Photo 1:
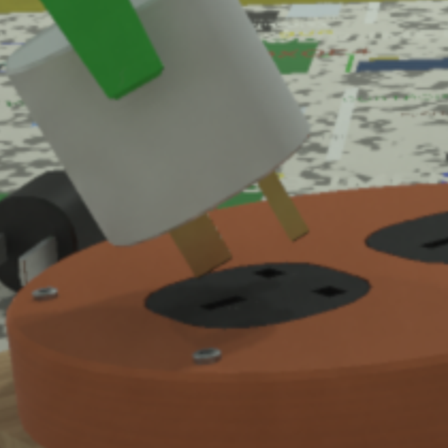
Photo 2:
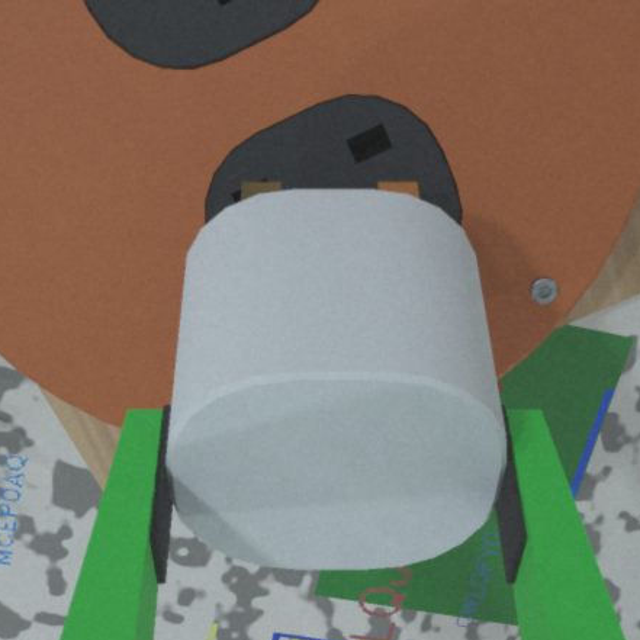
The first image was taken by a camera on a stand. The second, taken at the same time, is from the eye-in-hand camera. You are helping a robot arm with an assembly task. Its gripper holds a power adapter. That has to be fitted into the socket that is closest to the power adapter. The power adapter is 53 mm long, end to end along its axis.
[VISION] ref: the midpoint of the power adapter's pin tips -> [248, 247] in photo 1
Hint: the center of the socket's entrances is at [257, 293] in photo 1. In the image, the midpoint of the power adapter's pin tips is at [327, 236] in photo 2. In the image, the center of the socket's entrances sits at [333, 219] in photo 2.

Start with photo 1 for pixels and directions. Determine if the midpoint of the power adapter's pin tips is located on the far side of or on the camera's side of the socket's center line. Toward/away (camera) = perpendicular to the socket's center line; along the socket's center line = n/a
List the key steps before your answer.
Photo 1: tip at [248, 247], socket at [257, 293]
Photo 2: tip at [327, 236], socket at [333, 219]
Let g be the gap along the axis, d the offset away from photo 1's camera, and s the offset to the right in photo 1
s ≈ -0.5 mm
In photo 1 it looks 9.0 mm out along the axis: 0.96 g + 0.26 d = 9.0
In photo 2 it looks -1.3 mm across the axis (right is positive): -0.97 d + 0.23 s = -1.3
Solving: g = 9.0 mm, d = 1.2 mm
Final answer: Far side
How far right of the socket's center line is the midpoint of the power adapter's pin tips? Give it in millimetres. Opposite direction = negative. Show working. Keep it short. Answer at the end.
Tip at [248, 247], socket at [257, 293]
Gap along the axis ≈ 9.0 mm
Pushed straight in, it lands at [254, 292]
Its miss has a component of 2.8 px left
Scale that way ≈ 5.23 px/mm
Offset = 2.8 / 5.23 = 0.5 mm
Final answer: -0.5
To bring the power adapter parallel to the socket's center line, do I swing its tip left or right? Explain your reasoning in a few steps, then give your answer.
Tip at [248, 247]
30 mm back along its center line: [170, 114]
If it were straight, that would be at [231, 94]
The difference has a component of 63.2 px left
At about 5.35 px/mm, that's 63.2 / 5.35 = 11.8 mm
Its back end leans asin(11.8 / 30) = 23° that way, so its tip points right
Final answer: Left
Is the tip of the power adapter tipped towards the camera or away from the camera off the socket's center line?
Away
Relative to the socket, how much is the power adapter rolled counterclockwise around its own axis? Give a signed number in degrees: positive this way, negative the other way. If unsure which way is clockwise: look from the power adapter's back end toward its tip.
-25
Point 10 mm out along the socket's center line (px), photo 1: [251, 243]
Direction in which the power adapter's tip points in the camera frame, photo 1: [0.46, 0.85, 0.26]
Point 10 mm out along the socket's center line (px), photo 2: [335, 235]
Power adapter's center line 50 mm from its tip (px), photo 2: [334, 466]
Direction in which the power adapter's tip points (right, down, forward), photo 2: [0.00, -0.75, 0.66]
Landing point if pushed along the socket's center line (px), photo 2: [326, 222]
